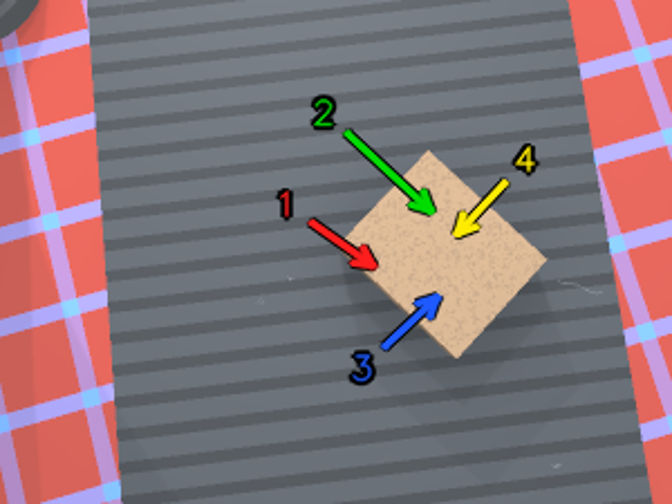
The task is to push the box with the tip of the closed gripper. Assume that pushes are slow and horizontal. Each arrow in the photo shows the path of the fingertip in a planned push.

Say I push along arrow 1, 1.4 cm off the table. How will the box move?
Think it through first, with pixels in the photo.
The push goes from [311, 222] to [372, 265].
In the photo, it goes mostly right.
The center of mass is at [439, 254].
The push's line passes below the center of mass.
Pushing right, below the center of mass, turns it counterclockwise.
Answer: It slides, and turns counterclockwise by about 15° (seen from above).
